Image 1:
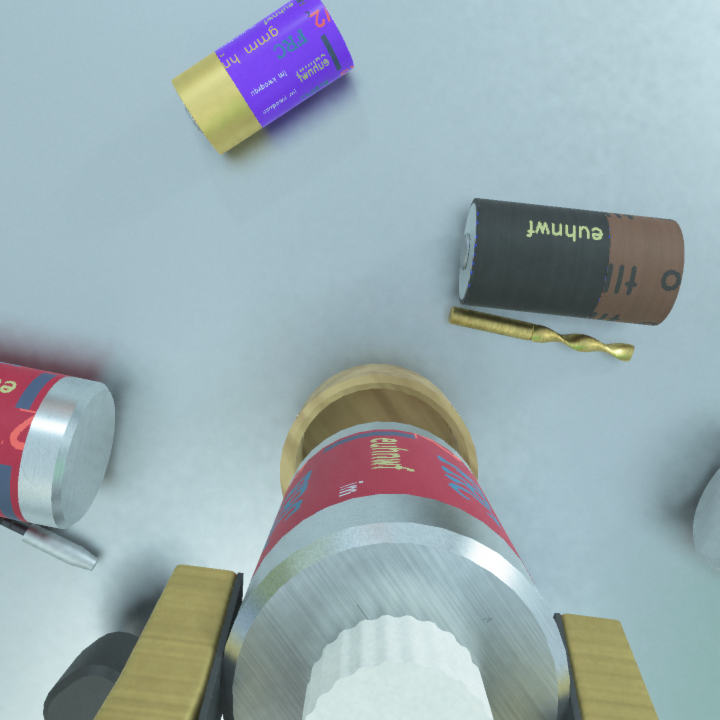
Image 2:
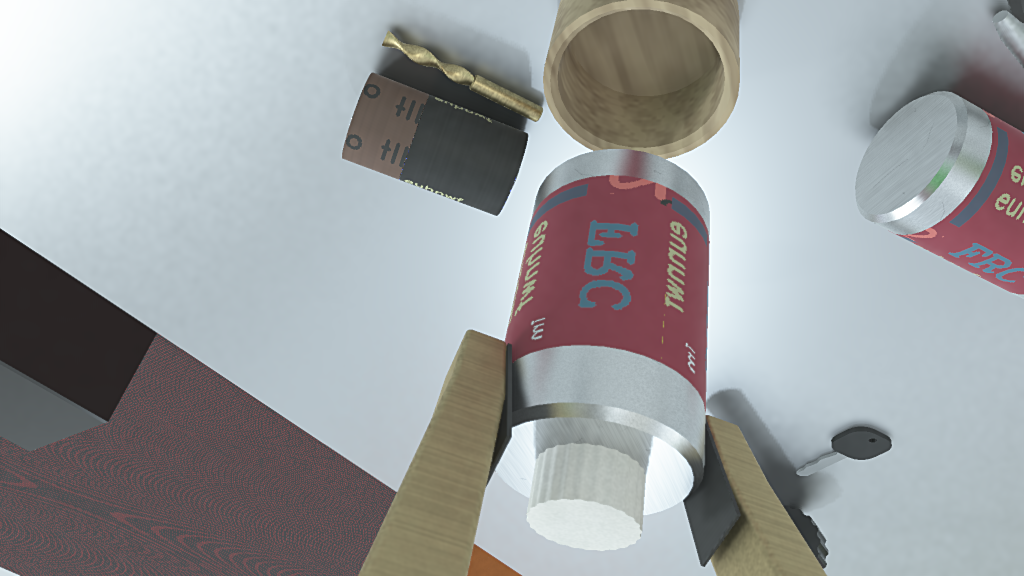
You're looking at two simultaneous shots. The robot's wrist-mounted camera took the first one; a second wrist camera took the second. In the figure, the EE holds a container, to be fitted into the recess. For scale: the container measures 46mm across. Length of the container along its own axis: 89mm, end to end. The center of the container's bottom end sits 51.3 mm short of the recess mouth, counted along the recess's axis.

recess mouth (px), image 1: [378, 473]
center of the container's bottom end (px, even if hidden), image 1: [383, 518]
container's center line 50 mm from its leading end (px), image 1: [389, 611]
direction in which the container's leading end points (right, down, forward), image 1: [0.01, -0.10, 0.99]
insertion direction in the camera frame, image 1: [0.01, -0.10, 0.99]
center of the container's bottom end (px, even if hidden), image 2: [621, 210]
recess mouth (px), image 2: [639, 87]
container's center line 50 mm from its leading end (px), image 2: [602, 364]
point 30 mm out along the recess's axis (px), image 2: [631, 152]
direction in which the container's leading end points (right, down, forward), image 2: [0.17, -0.76, 0.63]
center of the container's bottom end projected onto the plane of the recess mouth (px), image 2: [635, 92]
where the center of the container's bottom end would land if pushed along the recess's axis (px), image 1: [379, 466]

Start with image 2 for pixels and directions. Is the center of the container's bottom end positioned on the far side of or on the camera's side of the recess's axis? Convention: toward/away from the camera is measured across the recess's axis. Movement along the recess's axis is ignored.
far side

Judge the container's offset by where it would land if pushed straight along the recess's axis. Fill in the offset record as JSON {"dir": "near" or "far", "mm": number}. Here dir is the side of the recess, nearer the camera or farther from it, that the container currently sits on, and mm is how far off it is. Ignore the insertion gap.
{"dir": "far", "mm": 2}

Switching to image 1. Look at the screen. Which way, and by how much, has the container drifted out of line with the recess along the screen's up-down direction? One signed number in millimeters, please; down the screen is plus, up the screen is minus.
-2 mm

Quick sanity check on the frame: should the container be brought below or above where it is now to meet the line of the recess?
Below
